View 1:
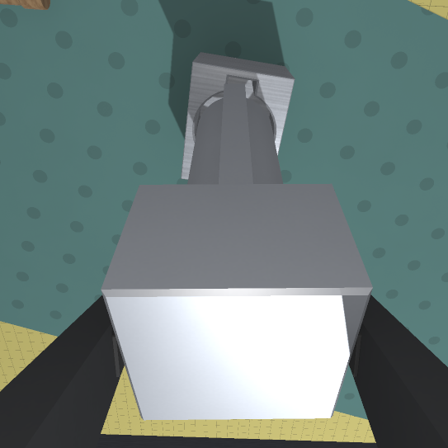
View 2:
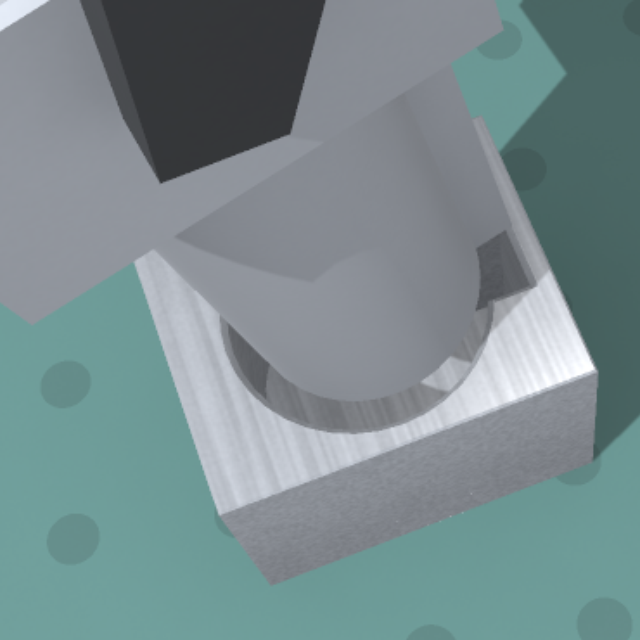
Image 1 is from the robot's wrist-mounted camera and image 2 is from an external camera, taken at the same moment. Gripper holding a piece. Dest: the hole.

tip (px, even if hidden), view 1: (234, 131)
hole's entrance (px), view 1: (234, 132)
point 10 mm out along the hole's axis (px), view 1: (234, 138)
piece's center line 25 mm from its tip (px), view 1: (234, 155)
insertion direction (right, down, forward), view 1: [0.00, -0.45, 0.89]
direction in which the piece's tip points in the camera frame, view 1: [-0.01, -0.57, 0.82]
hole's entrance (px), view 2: (356, 304)
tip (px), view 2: (363, 288)
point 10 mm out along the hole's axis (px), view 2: (347, 275)
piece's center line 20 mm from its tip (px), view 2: (328, 238)
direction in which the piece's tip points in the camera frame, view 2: [0.17, 0.27, 0.95]
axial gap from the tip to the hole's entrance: 4 mm
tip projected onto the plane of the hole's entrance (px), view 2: (367, 300)
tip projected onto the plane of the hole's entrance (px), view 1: (234, 128)
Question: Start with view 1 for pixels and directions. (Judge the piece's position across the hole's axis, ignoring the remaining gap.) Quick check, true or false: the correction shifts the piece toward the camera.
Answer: False
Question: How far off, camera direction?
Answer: 2 mm too close to the camera.
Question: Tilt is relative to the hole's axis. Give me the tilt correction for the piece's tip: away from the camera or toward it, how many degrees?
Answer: Away from the camera, 8°
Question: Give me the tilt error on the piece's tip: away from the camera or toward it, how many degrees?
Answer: Toward the camera, 8°
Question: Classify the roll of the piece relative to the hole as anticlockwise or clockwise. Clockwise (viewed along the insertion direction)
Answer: anticlockwise
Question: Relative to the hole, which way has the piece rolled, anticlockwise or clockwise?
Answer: anticlockwise
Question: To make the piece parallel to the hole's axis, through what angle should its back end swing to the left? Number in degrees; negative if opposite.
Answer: 1
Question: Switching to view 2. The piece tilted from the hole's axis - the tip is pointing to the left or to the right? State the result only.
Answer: right
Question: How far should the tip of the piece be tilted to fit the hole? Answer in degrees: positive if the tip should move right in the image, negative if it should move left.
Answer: -8°
